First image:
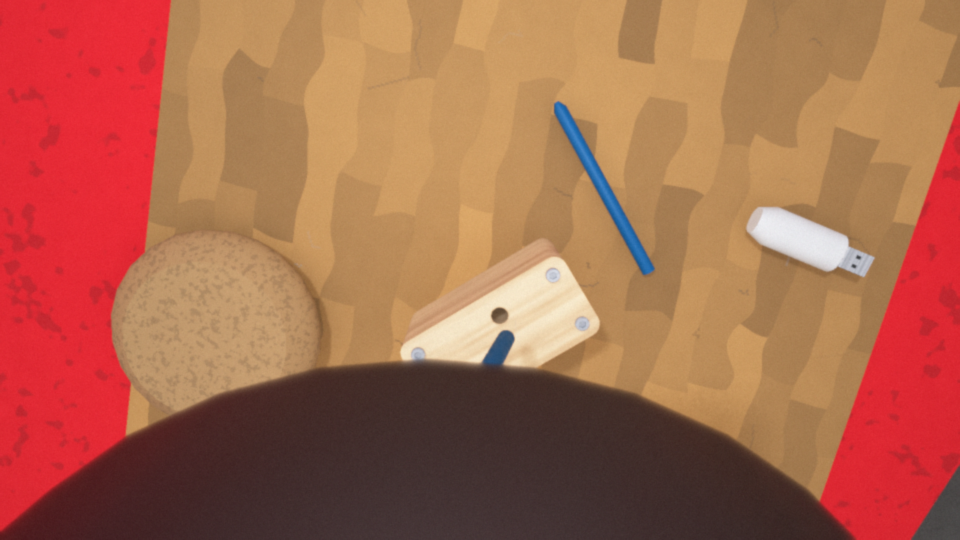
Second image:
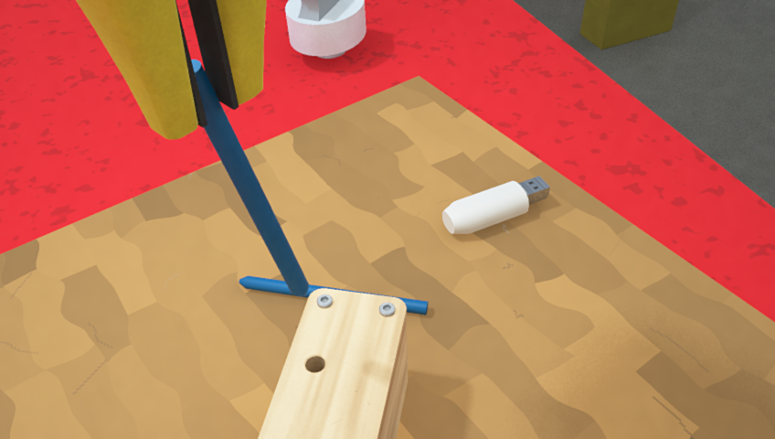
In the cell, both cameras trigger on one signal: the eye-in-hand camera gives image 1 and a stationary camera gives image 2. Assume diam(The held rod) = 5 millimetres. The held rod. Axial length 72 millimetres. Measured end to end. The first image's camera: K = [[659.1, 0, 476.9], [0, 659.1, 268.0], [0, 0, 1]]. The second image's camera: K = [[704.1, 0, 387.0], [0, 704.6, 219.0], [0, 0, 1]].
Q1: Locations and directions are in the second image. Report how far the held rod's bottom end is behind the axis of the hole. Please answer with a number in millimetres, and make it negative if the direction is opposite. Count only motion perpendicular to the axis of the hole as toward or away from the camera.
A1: 2.4
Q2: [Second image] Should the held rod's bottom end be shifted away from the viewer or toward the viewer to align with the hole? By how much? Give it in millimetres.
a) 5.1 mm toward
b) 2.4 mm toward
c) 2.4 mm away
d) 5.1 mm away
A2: b
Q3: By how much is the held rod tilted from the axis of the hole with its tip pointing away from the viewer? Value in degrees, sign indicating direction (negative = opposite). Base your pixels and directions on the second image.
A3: 3
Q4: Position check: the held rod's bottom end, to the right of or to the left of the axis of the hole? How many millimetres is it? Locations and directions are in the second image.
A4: 0.0 mm
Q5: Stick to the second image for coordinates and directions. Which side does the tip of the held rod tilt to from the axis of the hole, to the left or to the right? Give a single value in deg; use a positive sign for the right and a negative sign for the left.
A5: 11
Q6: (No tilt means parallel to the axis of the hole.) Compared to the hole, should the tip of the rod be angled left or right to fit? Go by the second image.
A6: Left.
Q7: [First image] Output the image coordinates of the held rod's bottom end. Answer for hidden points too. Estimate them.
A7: (507, 335)
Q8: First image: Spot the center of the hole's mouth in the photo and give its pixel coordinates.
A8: (499, 316)
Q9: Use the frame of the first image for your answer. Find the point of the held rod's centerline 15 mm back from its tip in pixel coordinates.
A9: (499, 349)
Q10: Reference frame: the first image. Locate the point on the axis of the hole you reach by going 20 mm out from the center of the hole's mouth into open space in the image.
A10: (501, 334)
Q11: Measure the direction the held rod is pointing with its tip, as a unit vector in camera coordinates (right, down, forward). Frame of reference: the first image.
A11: [0.18, -0.15, 0.97]
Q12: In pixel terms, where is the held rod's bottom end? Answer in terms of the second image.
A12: (302, 294)
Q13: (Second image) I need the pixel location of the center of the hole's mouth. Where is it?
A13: (315, 363)
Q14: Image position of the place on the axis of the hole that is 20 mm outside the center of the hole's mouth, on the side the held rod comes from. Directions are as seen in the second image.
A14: (307, 318)
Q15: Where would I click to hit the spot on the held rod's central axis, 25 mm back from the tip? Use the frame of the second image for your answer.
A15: (271, 232)
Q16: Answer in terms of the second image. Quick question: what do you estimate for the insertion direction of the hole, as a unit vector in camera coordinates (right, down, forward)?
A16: [0.03, 0.73, 0.69]
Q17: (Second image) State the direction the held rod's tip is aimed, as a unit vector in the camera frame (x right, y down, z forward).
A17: [0.20, 0.64, 0.74]
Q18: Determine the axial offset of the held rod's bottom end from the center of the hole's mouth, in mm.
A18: 27.2
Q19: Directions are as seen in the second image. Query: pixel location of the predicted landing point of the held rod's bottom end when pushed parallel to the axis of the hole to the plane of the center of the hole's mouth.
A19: (314, 356)
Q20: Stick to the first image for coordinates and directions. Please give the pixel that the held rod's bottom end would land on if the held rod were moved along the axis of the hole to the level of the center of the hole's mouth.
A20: (503, 310)
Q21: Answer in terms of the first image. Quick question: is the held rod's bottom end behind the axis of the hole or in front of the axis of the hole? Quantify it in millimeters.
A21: 1.8 mm in front
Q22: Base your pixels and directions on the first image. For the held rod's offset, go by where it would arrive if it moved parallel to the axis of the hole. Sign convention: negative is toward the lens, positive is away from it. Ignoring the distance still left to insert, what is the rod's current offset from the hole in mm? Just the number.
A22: -1.8
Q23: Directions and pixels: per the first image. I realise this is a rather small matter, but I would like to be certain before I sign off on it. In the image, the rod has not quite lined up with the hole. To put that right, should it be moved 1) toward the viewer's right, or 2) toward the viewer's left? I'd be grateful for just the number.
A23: 2
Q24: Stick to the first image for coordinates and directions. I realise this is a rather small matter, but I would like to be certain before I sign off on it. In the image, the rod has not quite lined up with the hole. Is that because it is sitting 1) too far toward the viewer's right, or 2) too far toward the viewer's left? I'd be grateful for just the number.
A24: 1
